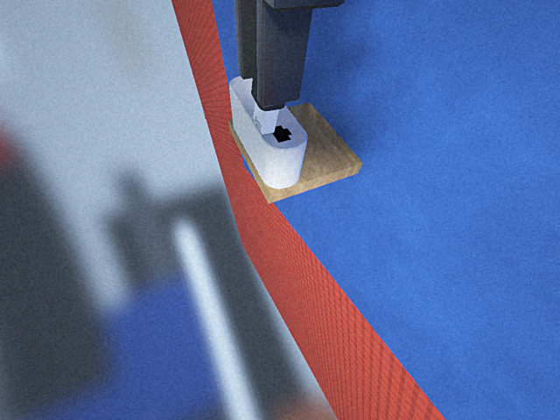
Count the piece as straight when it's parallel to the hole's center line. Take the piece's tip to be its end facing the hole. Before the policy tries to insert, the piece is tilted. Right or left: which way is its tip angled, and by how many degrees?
Left, 7 degrees
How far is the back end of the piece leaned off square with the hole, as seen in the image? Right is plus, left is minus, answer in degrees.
7°
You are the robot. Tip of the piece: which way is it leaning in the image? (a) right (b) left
b
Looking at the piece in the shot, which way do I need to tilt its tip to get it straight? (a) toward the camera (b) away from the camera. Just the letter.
a
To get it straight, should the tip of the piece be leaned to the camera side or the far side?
Lean it 5° to the camera side.
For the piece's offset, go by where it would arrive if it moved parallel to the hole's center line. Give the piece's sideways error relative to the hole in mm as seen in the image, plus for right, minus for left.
-8.6 mm
